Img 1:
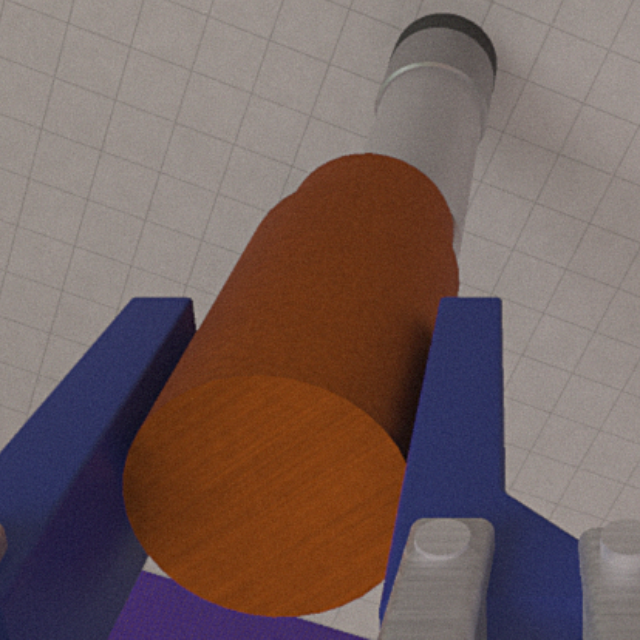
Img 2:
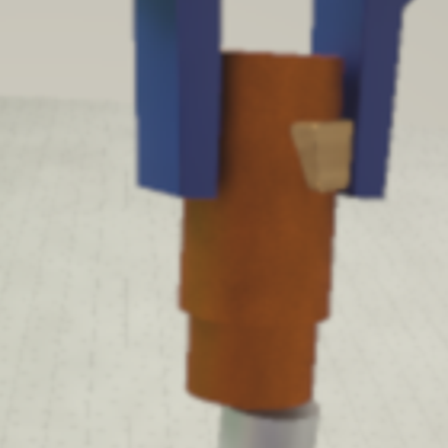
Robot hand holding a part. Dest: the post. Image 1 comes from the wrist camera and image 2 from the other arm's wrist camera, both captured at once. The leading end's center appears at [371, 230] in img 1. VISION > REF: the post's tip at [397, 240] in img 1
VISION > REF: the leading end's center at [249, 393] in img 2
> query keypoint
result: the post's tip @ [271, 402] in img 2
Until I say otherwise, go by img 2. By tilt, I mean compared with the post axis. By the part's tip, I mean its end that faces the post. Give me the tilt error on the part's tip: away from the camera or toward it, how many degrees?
Toward the camera, 5°

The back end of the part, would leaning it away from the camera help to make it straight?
No

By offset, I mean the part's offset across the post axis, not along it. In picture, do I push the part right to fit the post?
Yes

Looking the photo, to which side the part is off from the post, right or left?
Left

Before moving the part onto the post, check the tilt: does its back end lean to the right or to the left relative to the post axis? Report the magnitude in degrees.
Left, 2°

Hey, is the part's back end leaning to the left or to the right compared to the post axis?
Left
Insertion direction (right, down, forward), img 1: [0.01, -0.45, 0.89]
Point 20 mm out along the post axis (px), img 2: [281, 308]
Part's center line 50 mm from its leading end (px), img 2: [262, 146]
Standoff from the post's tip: 1.4 mm
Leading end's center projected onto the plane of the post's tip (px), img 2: [248, 399]
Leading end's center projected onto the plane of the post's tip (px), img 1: [372, 225]

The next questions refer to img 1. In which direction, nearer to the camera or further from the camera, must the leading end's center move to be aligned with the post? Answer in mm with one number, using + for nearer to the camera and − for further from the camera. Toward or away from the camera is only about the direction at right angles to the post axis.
-1.3
